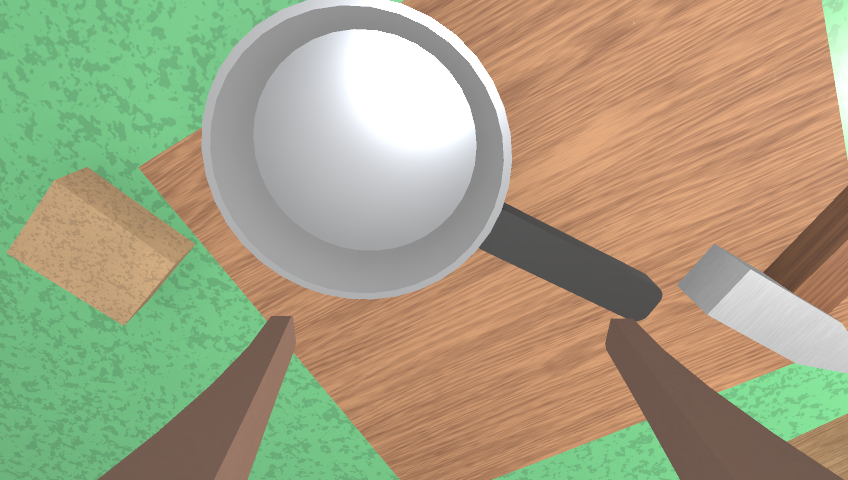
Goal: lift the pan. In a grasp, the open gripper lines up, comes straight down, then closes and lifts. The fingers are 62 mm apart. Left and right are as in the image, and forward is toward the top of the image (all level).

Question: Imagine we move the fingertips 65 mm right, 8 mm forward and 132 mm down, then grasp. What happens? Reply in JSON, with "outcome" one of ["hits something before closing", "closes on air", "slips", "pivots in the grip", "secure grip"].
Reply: {"outcome": "hits something before closing"}

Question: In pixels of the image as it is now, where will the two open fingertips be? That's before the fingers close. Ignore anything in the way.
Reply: (505, 141) and (640, 144)
